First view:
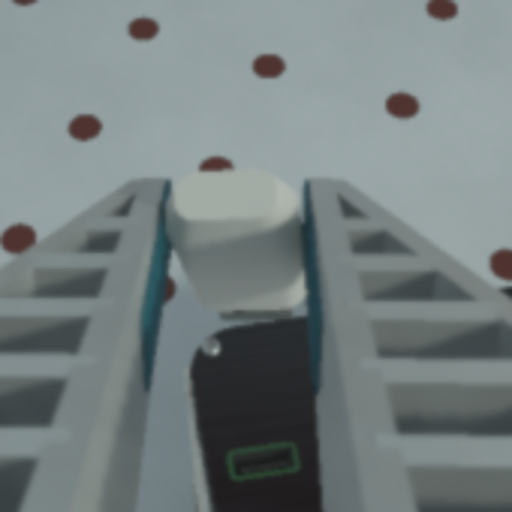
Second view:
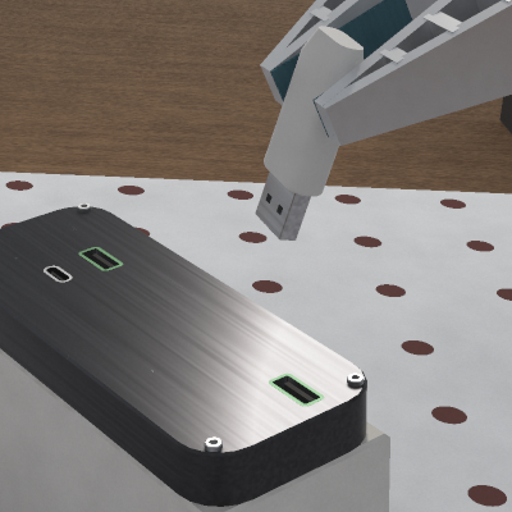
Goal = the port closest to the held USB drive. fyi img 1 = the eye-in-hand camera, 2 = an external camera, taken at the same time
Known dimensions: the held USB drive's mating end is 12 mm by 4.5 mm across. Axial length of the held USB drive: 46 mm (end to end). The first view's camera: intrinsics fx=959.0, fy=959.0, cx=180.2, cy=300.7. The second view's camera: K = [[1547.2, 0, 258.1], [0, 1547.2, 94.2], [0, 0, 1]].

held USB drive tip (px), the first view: [257, 307]
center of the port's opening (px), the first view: [263, 461]
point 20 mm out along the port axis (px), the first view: [264, 411]
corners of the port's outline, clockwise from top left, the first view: [231, 454], [291, 446], [295, 467], [235, 476]
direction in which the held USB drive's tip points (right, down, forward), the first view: [0.16, 0.31, 0.94]
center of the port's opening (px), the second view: [296, 389]
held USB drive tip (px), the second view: [274, 227]
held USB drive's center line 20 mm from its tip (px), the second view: [303, 146]
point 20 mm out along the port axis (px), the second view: [295, 314]
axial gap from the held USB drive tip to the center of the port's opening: 44.5 mm
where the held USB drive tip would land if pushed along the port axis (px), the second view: [277, 400]
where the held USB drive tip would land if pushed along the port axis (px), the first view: [255, 434]
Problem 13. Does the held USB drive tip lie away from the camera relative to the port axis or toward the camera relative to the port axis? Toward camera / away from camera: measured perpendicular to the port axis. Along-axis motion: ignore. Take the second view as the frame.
toward
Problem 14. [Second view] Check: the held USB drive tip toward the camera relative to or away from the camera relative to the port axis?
toward
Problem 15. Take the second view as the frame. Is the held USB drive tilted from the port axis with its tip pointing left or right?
left
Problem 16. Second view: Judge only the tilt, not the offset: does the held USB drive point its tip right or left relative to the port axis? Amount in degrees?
left, 18°
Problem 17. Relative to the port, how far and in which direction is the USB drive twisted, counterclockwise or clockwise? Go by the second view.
It's twisted 11° clockwise.
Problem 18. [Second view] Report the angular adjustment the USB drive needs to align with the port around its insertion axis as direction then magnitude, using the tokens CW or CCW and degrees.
CCW 11
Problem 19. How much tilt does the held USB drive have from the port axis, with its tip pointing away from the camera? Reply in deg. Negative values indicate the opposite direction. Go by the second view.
-4
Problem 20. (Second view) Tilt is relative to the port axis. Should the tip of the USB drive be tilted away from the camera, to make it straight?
Yes
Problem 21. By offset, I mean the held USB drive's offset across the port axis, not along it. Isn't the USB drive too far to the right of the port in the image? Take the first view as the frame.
No
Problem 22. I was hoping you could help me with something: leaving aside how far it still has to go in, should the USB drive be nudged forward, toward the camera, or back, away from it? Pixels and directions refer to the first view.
forward
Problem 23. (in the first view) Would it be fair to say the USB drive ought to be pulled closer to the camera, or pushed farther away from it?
pulled
